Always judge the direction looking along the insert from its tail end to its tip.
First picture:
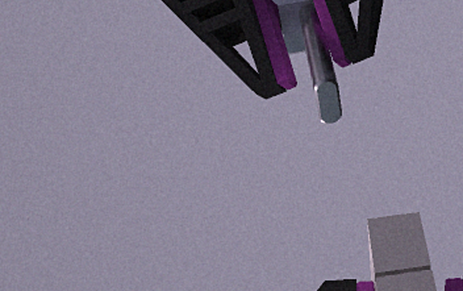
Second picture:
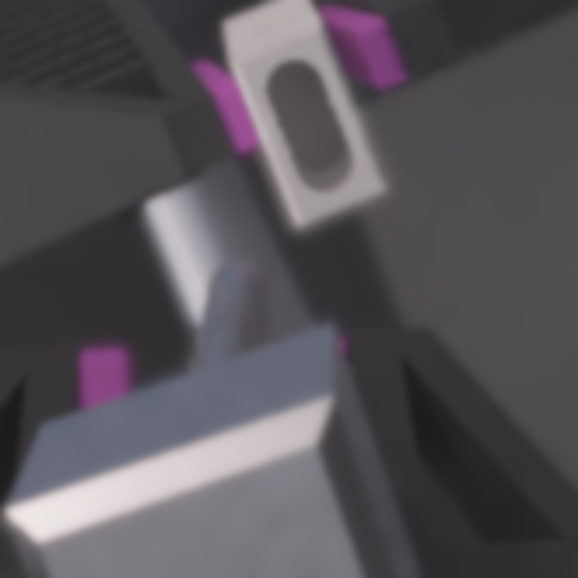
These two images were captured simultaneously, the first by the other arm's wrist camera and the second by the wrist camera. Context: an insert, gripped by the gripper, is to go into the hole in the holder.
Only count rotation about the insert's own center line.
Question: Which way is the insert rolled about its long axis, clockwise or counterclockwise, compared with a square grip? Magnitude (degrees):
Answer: counterclockwise, 17 deg

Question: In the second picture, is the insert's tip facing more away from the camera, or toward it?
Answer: away
